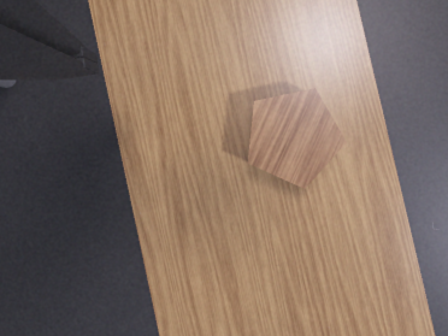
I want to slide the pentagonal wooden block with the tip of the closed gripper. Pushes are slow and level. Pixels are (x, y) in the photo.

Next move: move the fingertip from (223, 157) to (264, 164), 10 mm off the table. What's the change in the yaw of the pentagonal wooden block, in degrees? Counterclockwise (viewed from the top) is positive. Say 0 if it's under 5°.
17
